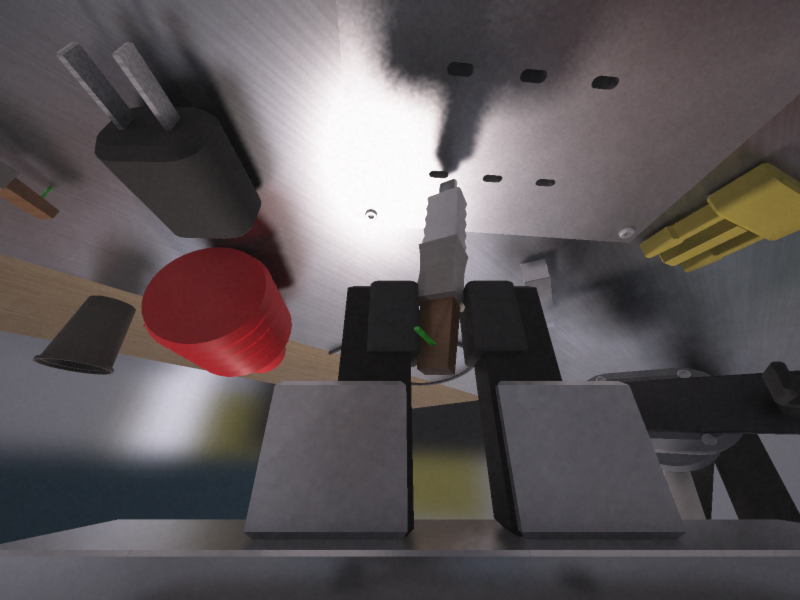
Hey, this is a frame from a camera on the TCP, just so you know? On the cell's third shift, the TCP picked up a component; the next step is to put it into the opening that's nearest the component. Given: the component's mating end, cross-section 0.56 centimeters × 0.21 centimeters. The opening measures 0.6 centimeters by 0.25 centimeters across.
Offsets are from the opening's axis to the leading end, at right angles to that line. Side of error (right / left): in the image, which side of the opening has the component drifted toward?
Right
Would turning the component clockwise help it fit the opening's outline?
Yes.
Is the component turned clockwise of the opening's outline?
No.
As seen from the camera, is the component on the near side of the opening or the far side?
far
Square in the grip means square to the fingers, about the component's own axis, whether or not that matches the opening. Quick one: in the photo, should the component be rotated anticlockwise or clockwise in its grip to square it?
It should be rotated clockwise in its grip.
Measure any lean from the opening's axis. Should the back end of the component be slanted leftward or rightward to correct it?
It should be slanted rightward.
